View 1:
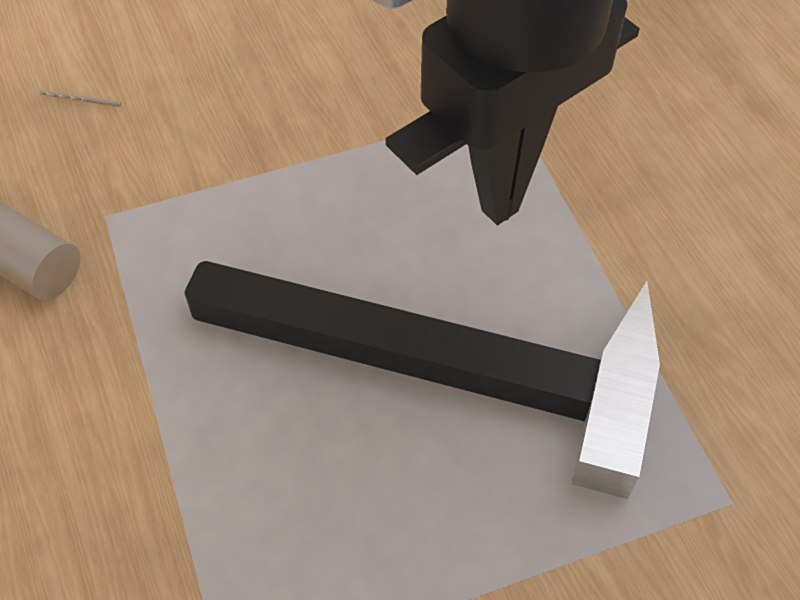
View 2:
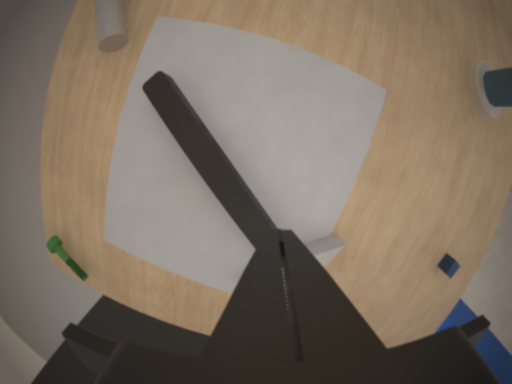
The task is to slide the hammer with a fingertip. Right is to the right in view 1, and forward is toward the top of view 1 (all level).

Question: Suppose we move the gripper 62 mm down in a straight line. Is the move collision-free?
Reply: Yes.
